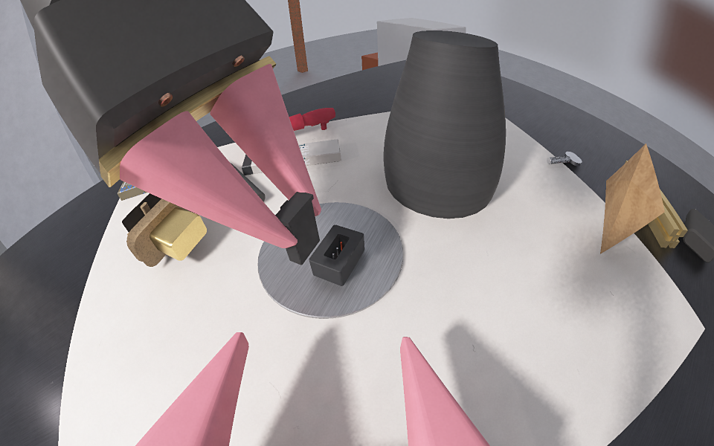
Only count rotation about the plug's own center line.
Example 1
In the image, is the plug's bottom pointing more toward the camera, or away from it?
away
